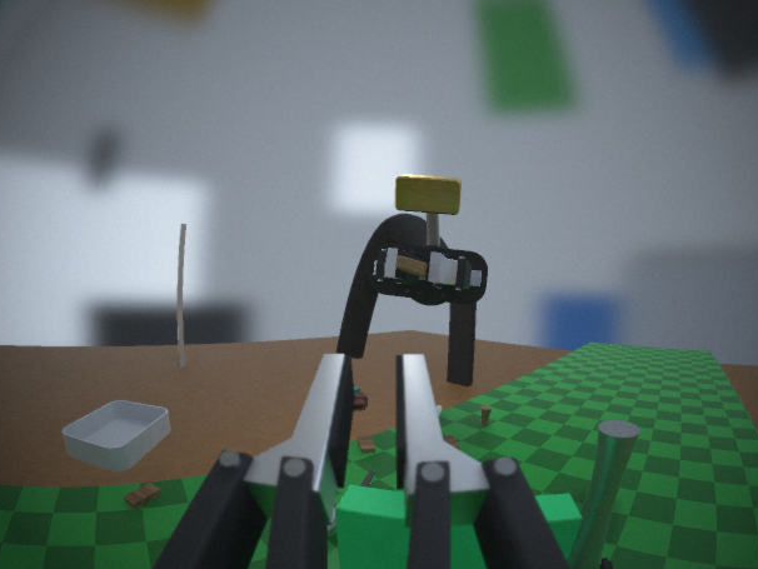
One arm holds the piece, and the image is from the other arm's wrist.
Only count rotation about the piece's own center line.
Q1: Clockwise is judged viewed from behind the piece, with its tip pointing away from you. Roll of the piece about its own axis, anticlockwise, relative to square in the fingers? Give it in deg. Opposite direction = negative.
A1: 10
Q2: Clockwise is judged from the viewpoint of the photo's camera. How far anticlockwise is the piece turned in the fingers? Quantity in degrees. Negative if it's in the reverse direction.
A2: -10
